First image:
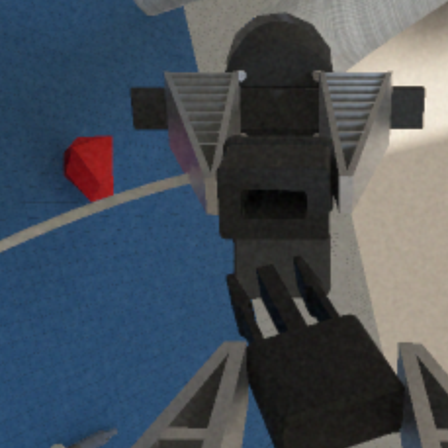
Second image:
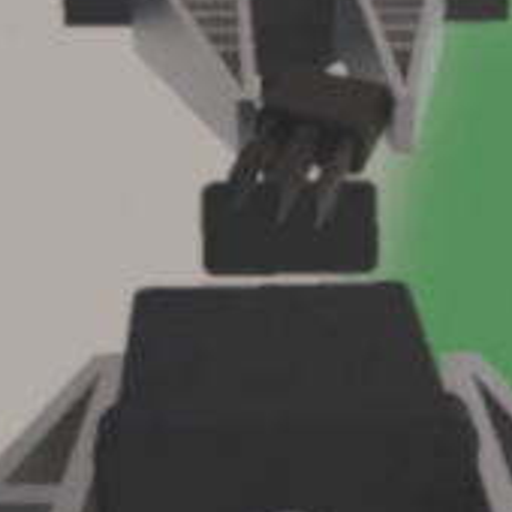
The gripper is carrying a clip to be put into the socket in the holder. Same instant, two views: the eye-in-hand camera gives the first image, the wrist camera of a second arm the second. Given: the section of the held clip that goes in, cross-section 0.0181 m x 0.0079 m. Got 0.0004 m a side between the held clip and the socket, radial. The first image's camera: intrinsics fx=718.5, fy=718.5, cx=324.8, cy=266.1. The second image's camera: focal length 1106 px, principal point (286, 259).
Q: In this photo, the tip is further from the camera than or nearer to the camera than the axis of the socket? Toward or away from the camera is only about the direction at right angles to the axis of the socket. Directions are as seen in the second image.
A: further
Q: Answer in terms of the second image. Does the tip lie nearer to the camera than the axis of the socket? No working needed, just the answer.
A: no
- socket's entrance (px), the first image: (273, 204)
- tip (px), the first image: (266, 280)
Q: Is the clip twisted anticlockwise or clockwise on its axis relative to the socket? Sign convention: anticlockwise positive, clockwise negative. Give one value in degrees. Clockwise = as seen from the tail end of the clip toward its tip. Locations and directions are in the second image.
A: 7
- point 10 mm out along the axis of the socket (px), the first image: (271, 216)
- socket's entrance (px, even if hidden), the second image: (272, 364)
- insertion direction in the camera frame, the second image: [0.06, 0.43, -0.90]
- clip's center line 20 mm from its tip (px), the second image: (303, 152)
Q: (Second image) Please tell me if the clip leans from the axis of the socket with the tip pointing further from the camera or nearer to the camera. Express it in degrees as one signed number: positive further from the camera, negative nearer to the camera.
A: 5
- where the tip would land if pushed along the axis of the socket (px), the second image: (293, 392)
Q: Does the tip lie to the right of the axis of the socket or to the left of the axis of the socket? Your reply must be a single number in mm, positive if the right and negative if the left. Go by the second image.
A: 2.1
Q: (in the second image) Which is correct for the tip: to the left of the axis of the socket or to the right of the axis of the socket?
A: right
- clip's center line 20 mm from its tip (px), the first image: (295, 334)
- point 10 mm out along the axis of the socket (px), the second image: (269, 323)
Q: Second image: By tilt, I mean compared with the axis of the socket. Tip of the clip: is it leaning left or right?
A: Left.
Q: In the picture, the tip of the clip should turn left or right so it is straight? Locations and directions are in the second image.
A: right
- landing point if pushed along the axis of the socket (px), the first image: (282, 191)
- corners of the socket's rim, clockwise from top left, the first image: (239, 189), (306, 190), (306, 219), (241, 218)
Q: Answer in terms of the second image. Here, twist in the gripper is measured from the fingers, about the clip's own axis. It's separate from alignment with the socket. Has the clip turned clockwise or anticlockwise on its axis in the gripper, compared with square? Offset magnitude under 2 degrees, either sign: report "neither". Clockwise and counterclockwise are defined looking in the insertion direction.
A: anticlockwise
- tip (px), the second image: (270, 204)
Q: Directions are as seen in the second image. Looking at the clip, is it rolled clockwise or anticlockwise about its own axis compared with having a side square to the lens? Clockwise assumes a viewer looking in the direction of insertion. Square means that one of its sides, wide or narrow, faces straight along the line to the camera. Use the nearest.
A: clockwise
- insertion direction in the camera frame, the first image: [0.00, -0.41, 0.91]
